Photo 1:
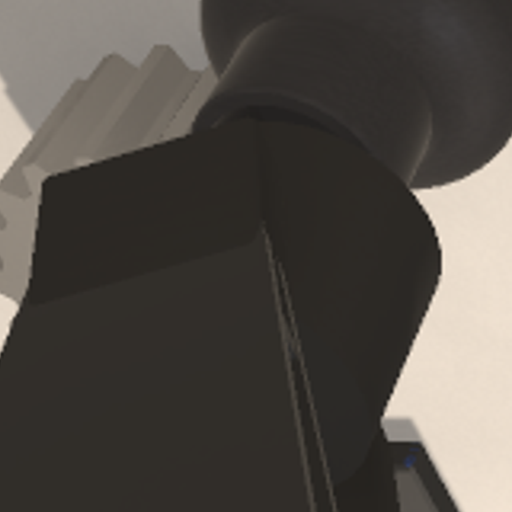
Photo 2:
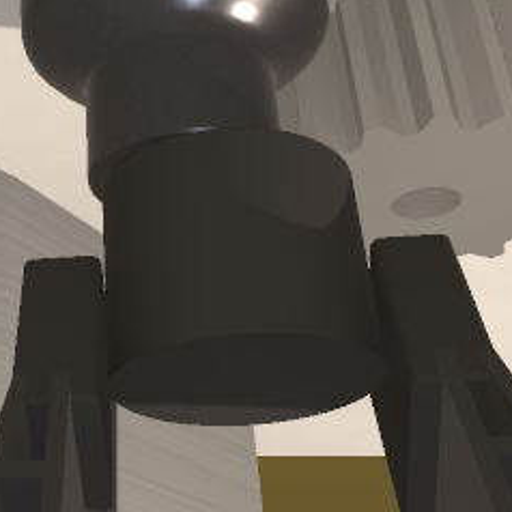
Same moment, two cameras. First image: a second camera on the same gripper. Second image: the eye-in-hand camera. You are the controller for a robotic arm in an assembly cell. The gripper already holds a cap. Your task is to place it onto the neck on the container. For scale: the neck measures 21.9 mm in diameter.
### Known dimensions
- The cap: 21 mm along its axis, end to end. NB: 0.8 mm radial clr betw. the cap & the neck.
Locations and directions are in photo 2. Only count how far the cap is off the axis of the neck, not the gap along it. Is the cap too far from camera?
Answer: No

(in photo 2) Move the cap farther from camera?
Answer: Yes

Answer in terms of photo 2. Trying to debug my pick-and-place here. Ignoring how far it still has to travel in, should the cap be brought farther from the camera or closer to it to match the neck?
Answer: Farther

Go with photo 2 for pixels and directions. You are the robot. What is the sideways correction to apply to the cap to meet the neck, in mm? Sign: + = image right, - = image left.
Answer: -4.1 mm
